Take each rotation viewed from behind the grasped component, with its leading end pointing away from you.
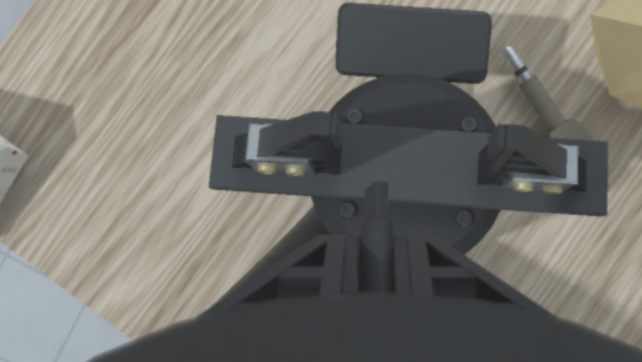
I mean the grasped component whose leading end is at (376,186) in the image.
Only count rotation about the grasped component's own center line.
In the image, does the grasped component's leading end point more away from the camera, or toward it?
Away

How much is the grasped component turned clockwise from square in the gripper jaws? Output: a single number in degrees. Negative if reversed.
27

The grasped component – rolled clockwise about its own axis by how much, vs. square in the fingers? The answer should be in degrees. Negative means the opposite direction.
27
